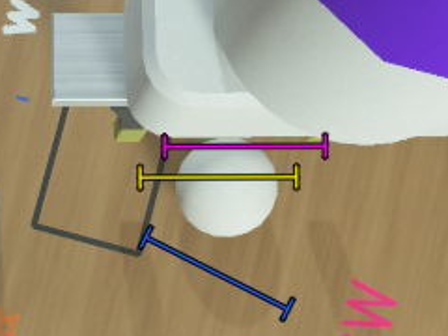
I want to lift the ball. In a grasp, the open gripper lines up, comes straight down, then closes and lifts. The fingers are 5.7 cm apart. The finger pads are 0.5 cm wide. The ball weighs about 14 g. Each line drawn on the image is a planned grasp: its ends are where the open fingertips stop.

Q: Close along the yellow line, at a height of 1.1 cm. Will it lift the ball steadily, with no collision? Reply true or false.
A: true
